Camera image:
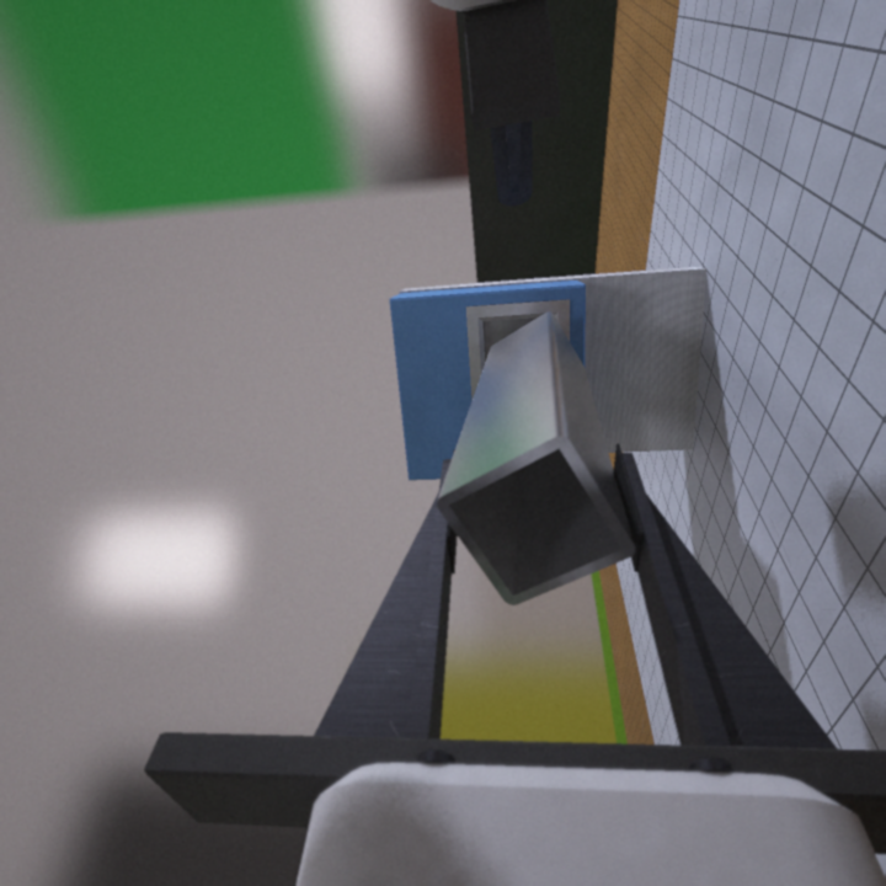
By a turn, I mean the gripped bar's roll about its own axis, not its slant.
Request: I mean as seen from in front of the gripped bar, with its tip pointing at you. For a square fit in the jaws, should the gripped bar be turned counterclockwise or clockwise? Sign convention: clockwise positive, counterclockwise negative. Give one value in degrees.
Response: -29
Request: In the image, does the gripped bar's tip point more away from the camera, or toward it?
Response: away
